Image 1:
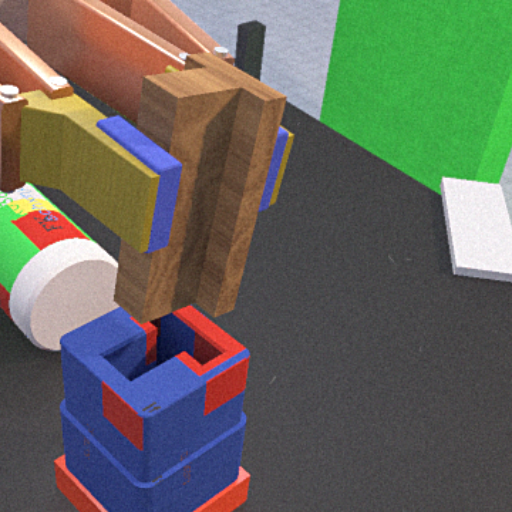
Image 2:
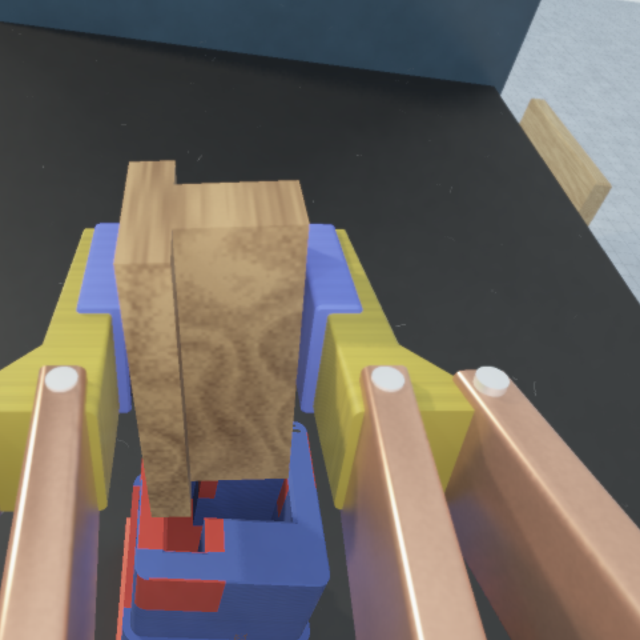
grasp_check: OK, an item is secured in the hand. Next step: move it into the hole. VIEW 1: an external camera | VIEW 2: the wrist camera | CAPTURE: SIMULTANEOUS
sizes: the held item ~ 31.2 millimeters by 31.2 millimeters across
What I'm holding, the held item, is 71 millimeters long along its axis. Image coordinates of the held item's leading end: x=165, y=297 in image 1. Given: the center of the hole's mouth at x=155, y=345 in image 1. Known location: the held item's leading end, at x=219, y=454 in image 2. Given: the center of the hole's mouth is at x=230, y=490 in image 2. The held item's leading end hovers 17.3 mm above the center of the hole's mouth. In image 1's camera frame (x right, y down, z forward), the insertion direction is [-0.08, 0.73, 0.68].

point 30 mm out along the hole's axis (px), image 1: x=156, y=273
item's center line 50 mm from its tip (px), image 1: x=192, y=154
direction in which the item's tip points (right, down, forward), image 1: [-0.20, 0.77, 0.61]
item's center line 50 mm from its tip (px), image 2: x=215, y=297
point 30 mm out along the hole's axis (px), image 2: x=247, y=419
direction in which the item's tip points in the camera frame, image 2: [0.03, 0.79, 0.61]
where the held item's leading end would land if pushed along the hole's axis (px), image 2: x=211, y=493
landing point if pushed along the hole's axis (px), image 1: x=164, y=337
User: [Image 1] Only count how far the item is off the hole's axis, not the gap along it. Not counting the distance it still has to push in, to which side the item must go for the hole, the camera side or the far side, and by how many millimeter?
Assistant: To the camera side, 4 mm.
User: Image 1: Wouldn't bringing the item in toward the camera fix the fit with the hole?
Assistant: Yes
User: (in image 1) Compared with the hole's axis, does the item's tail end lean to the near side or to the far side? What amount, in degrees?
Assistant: far side, 4 degrees
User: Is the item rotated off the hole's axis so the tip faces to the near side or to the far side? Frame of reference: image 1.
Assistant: near side
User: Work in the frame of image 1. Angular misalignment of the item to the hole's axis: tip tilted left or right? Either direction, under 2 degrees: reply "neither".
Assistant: left
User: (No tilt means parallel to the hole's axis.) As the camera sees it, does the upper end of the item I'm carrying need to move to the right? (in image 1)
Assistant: No
